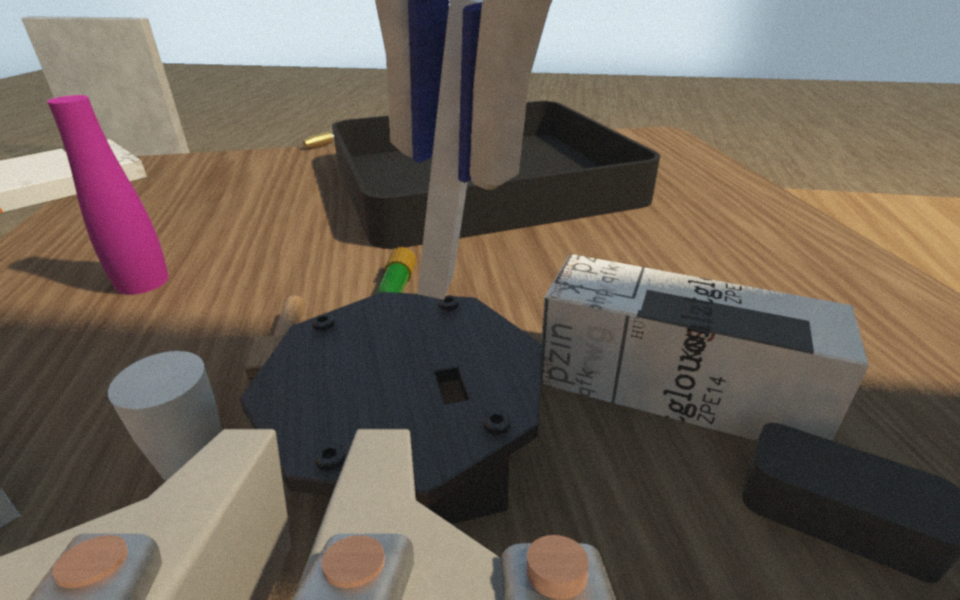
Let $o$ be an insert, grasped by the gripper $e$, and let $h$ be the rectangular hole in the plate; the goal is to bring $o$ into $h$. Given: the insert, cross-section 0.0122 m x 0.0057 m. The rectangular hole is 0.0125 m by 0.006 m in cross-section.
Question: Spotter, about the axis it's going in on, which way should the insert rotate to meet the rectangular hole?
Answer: Counterclockwise
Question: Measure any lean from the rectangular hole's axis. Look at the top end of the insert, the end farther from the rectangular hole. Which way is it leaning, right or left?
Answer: Right
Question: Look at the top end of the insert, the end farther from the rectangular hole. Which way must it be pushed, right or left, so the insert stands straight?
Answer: Left
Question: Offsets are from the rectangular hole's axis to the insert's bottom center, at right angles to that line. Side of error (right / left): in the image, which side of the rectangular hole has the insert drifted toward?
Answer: Left
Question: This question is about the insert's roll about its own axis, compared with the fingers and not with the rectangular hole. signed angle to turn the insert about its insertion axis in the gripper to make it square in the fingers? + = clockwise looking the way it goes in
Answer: +30°
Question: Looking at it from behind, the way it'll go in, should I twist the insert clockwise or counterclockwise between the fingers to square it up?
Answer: clockwise
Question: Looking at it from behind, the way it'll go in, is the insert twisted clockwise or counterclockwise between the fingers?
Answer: counterclockwise
